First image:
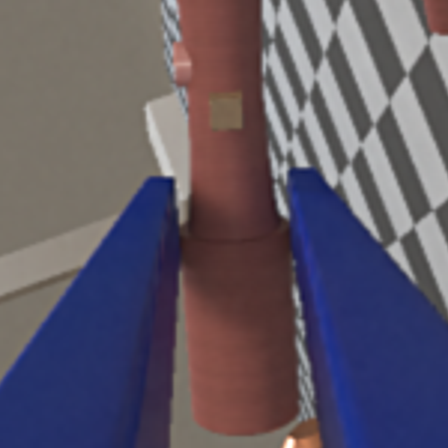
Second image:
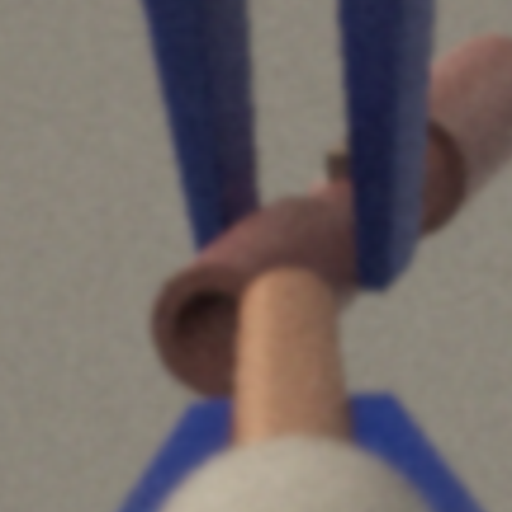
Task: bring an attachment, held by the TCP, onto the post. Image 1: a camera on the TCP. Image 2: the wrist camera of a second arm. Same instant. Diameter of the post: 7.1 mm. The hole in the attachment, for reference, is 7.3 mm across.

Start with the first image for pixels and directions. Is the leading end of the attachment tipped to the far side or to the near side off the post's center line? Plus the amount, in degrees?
far side, 7.3°

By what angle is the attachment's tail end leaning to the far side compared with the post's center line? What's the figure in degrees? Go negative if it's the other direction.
-7.3

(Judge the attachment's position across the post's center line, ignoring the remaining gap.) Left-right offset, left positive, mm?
5 mm

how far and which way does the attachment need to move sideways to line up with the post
5 mm right

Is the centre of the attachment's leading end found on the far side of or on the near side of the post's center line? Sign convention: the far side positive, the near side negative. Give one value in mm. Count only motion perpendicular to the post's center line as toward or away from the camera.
3

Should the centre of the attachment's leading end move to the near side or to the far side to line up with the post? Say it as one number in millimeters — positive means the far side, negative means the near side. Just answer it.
-3
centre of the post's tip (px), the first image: [310, 427]
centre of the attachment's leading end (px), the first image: [246, 413]
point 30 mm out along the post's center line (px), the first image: [191, 162]
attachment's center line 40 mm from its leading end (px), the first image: [221, 33]
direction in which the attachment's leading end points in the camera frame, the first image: [0.06, 0.97, 0.23]
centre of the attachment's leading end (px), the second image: [216, 334]
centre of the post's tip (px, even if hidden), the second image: [289, 312]
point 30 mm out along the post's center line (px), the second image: [287, 235]
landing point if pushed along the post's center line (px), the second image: [215, 344]
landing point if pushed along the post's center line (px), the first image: [259, 440]
